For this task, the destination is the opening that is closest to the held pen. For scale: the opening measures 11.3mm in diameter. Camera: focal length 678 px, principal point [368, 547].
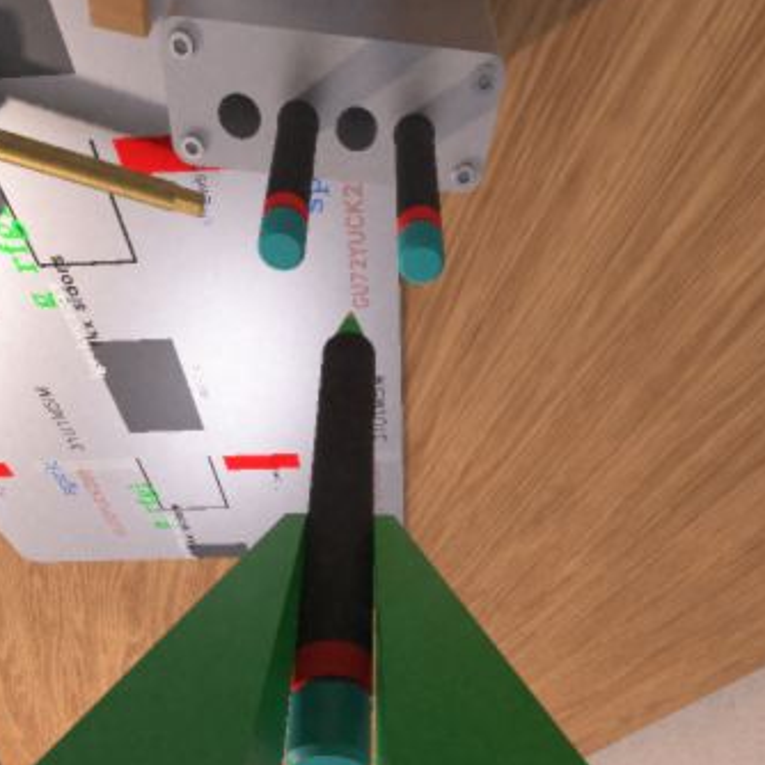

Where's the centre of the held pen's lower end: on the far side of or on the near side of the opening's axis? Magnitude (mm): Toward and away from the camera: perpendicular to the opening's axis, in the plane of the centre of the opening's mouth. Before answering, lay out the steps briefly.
Leading end at [350, 313], opening at [356, 129]
Gap along the axis ≈ 73.2 mm
Pushed straight in, it lands at [356, 141]
Its miss has a component of 12.2 px to the far side
Scale that way ≈ 3.94 px/mm
Offset = 12.2 / 3.94 = 3.1 mm
Final answer: 3.1 mm to the far side
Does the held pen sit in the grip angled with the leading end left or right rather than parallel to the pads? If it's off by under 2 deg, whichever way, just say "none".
none
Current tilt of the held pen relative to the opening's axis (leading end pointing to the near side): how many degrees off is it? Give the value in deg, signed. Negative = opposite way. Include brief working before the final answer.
If it were straight, the held pen would be seen about 37° from end-on
It's seen about 32° from end-on
Its rear end leans 37 - 32 = 5° to the near side, so its leading end points to the far side
Final answer: -5
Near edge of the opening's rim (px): [357, 106]
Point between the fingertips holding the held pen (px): [340, 526]
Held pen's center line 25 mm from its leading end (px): [347, 387]
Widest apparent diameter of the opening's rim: 45 px
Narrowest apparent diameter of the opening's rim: 42 px
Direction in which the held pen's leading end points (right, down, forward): [0.01, -0.77, 0.64]
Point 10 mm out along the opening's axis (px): [356, 148]
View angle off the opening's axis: 24 deg
